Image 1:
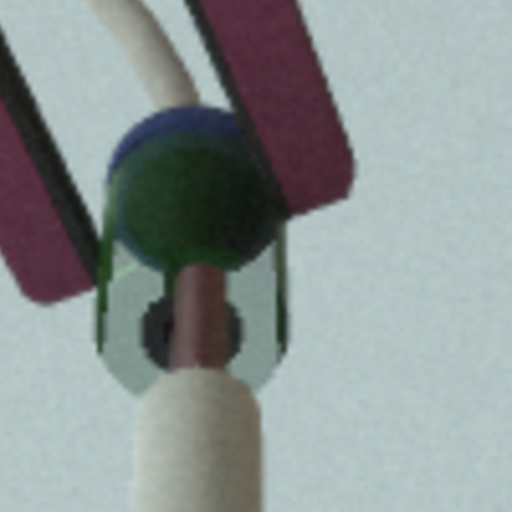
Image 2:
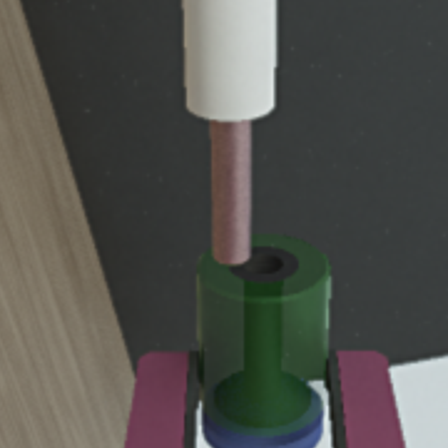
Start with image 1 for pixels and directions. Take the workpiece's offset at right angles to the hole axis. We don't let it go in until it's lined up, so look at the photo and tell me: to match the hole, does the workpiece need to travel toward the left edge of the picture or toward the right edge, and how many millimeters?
Toward the left edge, 0.6 mm

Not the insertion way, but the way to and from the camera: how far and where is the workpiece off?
7.3 mm too close to the camera

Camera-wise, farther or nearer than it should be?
Nearer

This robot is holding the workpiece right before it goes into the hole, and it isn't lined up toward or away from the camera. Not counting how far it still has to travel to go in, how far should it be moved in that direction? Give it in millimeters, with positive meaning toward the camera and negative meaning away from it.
-7.3 mm
